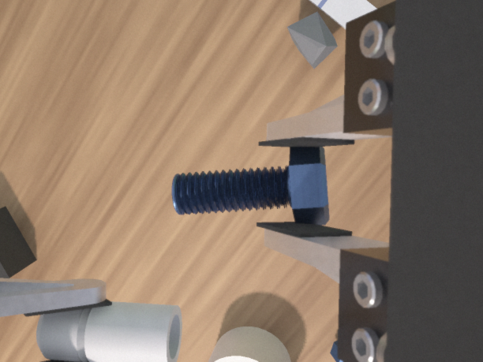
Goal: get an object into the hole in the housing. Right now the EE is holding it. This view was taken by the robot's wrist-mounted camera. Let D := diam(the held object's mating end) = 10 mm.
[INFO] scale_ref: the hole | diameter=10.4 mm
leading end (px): [177, 194]
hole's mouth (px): [174, 336]
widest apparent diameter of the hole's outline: 45 px
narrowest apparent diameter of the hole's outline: 10 px
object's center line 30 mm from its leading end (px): [307, 185]
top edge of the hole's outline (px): [176, 314]
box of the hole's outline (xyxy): [168, 314, 180, 359]
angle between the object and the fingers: 58°
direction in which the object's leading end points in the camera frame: [-0.98, 0.07, 0.18]
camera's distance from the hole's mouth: 13.1 cm
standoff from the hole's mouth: 1.1 mm
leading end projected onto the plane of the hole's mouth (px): [173, 194]
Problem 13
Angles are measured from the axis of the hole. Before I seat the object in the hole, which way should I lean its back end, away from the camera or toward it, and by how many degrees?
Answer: Away from the camera, by 3 degrees.
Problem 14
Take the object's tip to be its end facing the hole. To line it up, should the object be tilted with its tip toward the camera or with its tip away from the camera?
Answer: Tilt it 3° with its tip toward the camera.
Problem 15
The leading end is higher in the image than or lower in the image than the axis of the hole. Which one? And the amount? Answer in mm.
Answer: higher, 33.2 mm
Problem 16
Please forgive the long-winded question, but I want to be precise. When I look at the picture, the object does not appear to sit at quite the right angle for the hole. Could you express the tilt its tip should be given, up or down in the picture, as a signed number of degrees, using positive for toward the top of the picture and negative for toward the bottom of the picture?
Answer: +5°
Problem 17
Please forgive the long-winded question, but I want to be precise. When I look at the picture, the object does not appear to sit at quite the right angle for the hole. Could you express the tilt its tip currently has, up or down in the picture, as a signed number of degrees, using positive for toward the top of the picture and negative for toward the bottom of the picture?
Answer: -5°
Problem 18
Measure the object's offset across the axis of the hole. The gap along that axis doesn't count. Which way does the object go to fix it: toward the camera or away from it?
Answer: Away from the camera, 10.8 mm.
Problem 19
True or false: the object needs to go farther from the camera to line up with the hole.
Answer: True
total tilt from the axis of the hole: 6°
